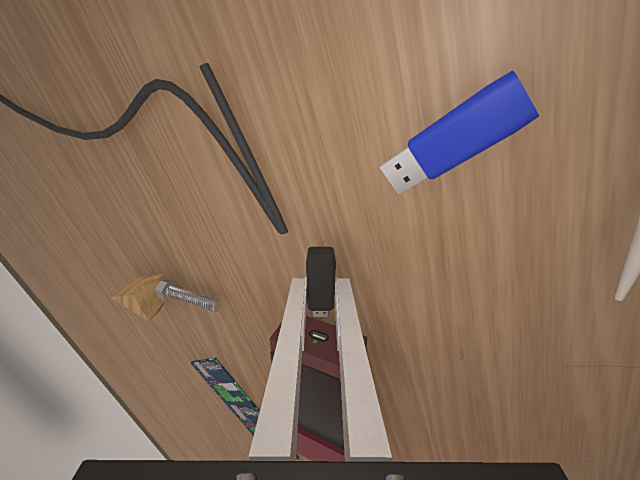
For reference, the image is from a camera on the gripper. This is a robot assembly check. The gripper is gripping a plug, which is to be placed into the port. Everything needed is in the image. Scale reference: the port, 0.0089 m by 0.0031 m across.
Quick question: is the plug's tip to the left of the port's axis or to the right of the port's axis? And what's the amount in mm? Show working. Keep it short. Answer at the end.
Tip at [320, 315], port at [318, 335]
Gap along the axis ≈ 11.4 mm
Pushed straight in, it lands at [320, 331]
Its miss has a component of 2.3 px to the right
Scale that way ≈ 1.91 px/mm
Offset = 2.3 / 1.91 = 1.2 mm
=> right, 1.2 mm
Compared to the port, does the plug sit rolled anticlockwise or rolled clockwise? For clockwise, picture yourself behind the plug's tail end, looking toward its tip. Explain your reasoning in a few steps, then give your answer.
Across its tip, its midline runs from [312, 315] to [328, 315]
Matched to the port, that would run from [313, 312] to [328, 318]
So it's rolled about 24° anticlockwise
=> anticlockwise
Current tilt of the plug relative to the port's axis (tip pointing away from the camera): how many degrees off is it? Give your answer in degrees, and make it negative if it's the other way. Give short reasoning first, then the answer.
Tip at [320, 315]
30 mm back along its center line: [320, 269]
If it were straight, that would be at [320, 267]
The difference has a component of 1.4 px nearer to the camera
At about 1.33 px/mm, that's 1.4 / 1.33 = 1.1 mm
Its tail end leans asin(1.1 / 30) = 2° that way, so its tip points further from the camera
=> 2
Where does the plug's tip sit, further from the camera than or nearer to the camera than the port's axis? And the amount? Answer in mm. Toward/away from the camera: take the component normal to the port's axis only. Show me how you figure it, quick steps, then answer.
Tip at [320, 315], port at [318, 335]
Gap along the axis ≈ 11.4 mm
Pushed straight in, it lands at [320, 331]
Its miss has a component of 4.4 px further from the camera
Scale that way ≈ 1.52 px/mm
Offset = 4.4 / 1.52 = 2.9 mm
=> further, 2.9 mm
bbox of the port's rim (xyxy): [310, 331, 326, 339]
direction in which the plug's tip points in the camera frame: [0.00, 0.84, 0.54]
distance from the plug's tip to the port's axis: 3.2 mm
